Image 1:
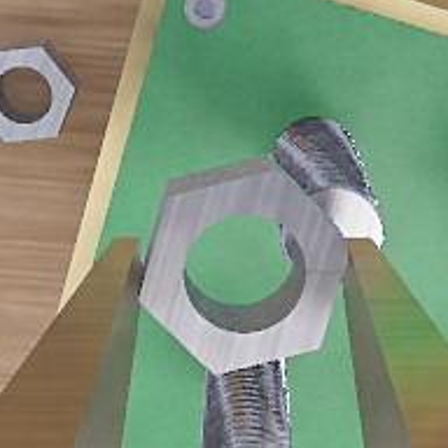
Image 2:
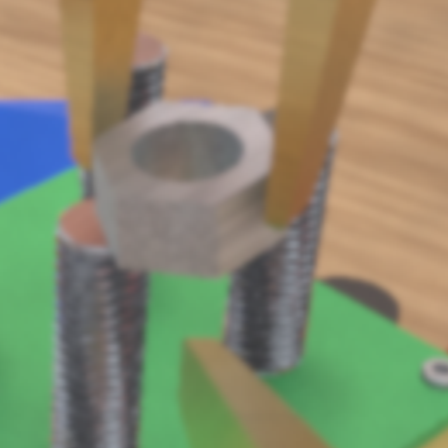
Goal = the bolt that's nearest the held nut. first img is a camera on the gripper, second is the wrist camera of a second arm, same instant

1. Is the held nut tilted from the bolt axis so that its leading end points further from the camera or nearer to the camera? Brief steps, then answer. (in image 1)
If it were straight, the held nut would be seen about 18° from end-on
It's seen about 14° from end-on
Its tail end leans 18 - 14 = 4° nearer to the camera, so its leading end points further from the camera
Answer: Further

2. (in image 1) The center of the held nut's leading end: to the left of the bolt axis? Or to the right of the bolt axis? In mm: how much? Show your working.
Leading end at (238, 250), bolt at (332, 236)
Gap along the axis ≈ 2.9 mm
Pushed straight on, it lands at (238, 242)
Its miss has a component of 94.1 px to the left
Scale that way ≈ 8.99 px/mm
Offset = 94.1 / 8.99 = 10.5 mm
Answer: Left, 10.5 mm
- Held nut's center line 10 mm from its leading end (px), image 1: (245, 273)
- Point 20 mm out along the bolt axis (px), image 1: (348, 300)
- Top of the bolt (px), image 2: (105, 222)
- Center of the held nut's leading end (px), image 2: (189, 225)
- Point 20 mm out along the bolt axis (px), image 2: (112, 71)
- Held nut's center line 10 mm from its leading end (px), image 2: (187, 151)
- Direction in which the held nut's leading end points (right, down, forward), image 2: [0.13, 0.76, 0.64]
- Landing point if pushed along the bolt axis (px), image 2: (187, 246)

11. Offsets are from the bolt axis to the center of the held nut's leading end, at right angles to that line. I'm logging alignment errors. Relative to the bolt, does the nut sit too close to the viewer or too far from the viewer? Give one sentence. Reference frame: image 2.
It sits too close to the viewer.

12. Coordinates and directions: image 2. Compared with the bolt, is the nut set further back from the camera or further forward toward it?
Further forward
